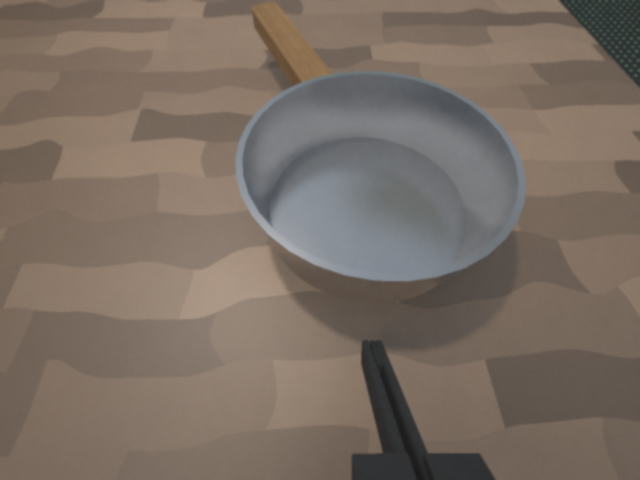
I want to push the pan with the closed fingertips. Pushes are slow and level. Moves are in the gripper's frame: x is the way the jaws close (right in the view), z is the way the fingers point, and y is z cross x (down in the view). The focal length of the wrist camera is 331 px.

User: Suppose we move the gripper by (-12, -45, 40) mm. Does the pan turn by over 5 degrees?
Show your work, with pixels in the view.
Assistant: The push goes from (371, 353) to (340, 238).
In the view, it goes mostly up.
The center of mass is at (363, 181). Projected to the push's height, it's at (364, 177).
The push's line passes left of the center of mass.
Pushing up, left of the center of mass, turns it clockwise.
Answer: Yes

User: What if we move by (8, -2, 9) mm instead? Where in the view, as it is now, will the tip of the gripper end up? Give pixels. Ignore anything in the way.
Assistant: (386, 341)

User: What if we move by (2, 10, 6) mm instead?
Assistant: (373, 367)

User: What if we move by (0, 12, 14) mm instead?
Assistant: (366, 361)

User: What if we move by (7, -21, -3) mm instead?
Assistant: (390, 310)
